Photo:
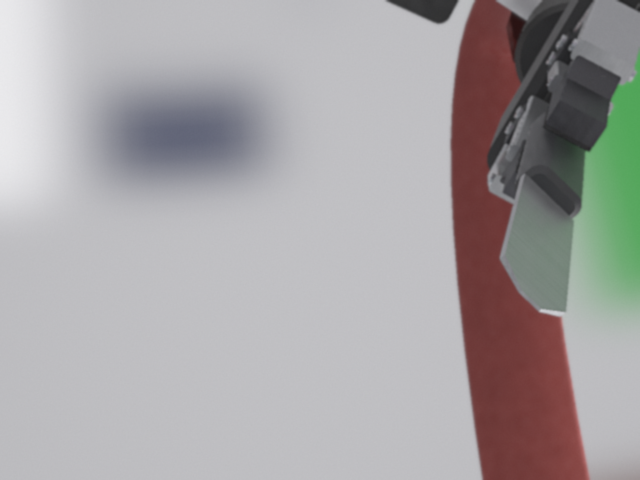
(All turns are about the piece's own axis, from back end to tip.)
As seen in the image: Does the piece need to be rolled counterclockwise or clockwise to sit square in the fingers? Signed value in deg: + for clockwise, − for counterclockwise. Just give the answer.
-16
